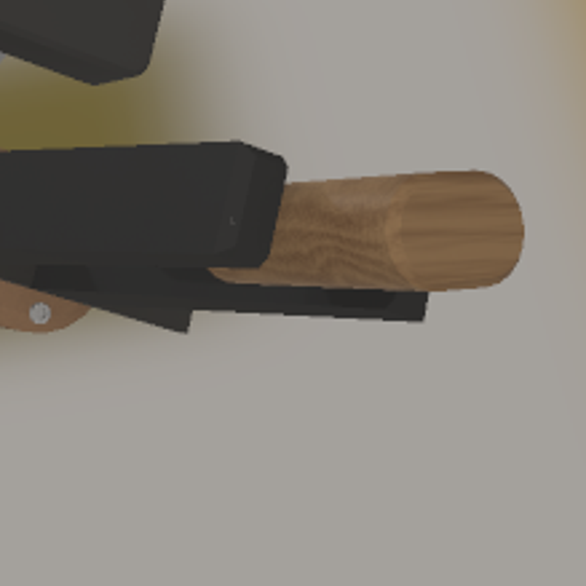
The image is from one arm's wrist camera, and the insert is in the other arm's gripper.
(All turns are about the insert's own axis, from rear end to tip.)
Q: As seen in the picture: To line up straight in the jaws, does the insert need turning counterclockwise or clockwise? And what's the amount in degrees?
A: 18.8° clockwise
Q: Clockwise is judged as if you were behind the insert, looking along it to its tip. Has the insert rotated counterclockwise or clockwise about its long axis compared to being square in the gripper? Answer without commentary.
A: clockwise
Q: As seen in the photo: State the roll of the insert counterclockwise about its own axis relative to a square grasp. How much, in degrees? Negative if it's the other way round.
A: 18.8
